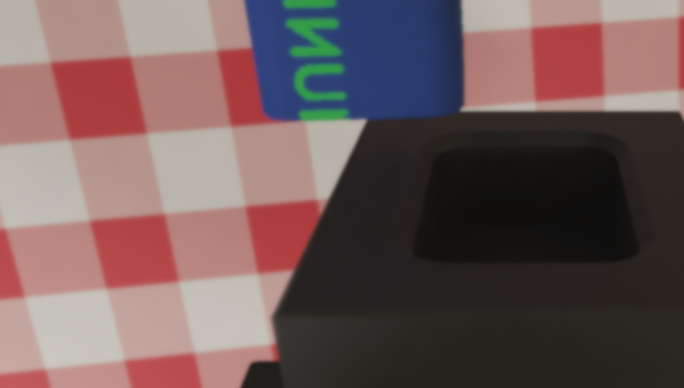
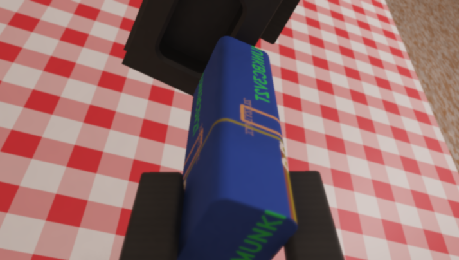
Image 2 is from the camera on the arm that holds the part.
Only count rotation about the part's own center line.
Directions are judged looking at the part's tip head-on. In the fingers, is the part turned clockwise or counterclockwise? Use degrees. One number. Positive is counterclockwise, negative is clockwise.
25
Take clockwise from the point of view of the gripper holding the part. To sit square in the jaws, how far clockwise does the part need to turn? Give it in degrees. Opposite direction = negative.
-25
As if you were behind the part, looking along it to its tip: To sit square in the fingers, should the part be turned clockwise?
No
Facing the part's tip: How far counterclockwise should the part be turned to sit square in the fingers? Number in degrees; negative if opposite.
-25
